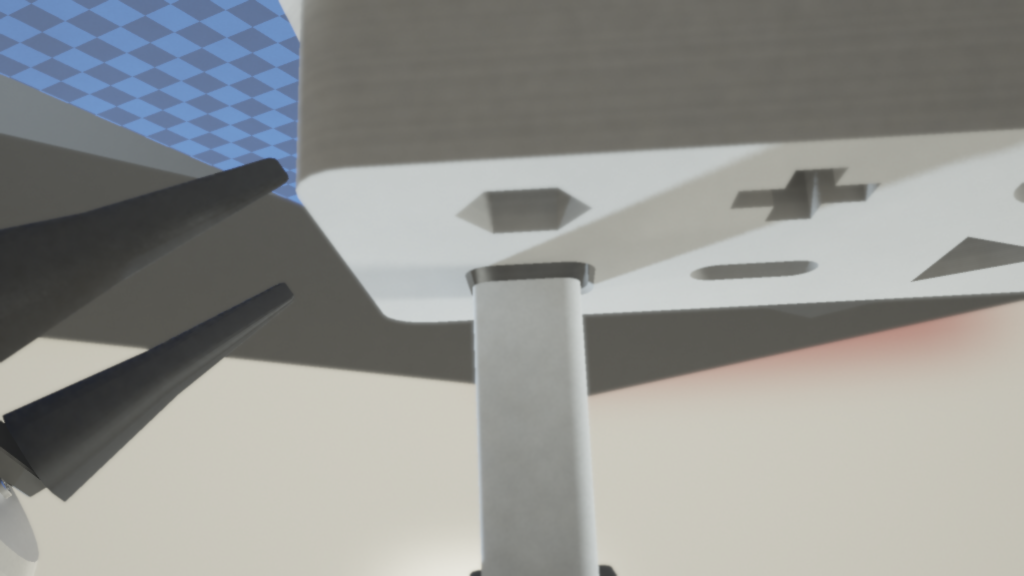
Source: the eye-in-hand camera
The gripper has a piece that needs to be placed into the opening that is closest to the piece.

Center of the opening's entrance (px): (531, 282)
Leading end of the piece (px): (527, 295)
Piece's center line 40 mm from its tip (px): (537, 507)
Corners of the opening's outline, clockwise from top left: (467, 268), (590, 261), (587, 295), (478, 300)
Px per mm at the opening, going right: 5.1
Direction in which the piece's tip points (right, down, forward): [-0.04, -0.96, 0.29]
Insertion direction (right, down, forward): [-0.04, -0.96, 0.28]
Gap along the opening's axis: 2.7 mm
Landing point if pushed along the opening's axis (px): (526, 281)
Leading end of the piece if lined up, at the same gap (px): (531, 295)
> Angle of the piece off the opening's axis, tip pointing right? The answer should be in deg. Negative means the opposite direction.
0
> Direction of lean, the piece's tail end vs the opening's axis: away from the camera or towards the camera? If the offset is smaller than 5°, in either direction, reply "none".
none
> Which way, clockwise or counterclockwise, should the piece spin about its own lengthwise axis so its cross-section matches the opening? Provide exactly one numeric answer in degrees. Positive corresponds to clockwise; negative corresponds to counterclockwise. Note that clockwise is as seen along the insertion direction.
0
